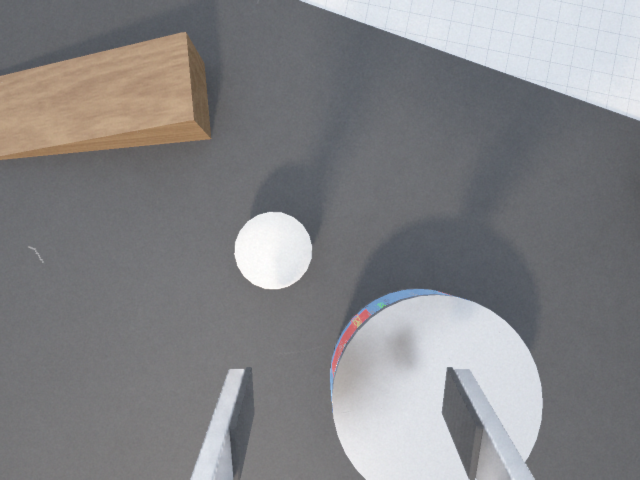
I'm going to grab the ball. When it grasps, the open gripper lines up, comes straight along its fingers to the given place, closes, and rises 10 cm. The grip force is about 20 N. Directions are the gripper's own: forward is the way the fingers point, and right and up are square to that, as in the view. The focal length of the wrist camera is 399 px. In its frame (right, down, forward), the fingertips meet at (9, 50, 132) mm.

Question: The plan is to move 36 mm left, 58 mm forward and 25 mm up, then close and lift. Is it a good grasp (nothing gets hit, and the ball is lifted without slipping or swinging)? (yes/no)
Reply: yes

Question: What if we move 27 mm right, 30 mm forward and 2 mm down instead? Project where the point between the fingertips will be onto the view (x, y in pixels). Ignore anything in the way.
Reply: (410, 346)

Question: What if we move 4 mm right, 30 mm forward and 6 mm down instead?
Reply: (353, 352)
